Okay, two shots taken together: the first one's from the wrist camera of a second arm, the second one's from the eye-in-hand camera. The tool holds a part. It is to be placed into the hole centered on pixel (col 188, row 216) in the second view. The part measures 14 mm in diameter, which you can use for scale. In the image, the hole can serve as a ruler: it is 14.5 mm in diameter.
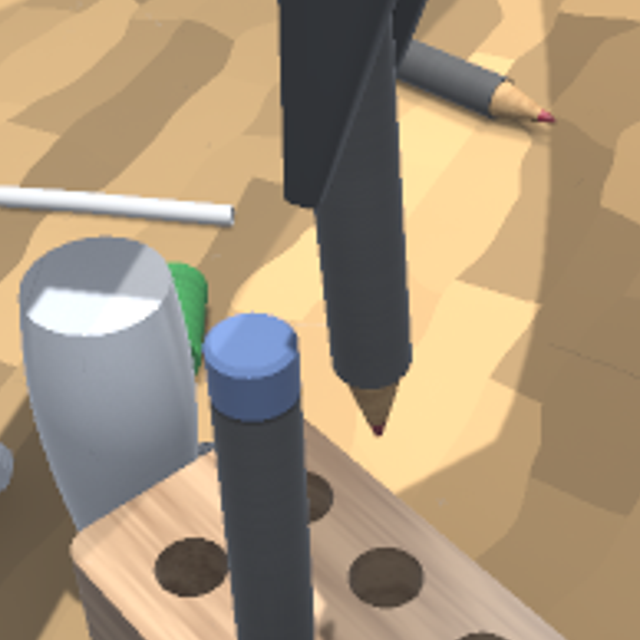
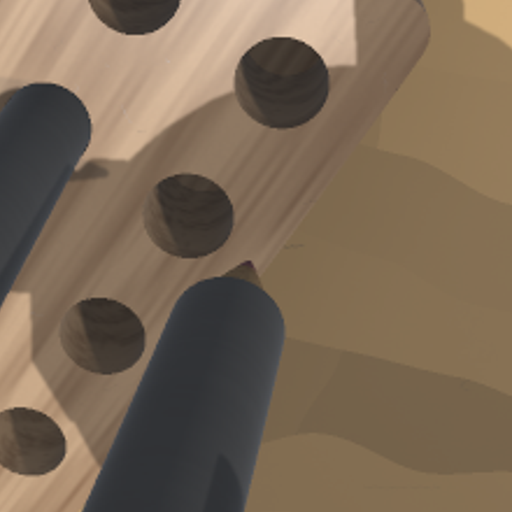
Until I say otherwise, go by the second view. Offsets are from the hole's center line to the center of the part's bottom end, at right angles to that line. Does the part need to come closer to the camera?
No.
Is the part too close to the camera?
Yes.
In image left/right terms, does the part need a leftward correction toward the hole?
Yes
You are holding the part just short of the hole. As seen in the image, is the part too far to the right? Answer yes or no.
Yes
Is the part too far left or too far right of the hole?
right
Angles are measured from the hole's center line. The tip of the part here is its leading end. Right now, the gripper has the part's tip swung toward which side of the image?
Right
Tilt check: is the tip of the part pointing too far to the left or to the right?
right
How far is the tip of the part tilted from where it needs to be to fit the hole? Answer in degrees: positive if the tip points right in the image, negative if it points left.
+4.4°
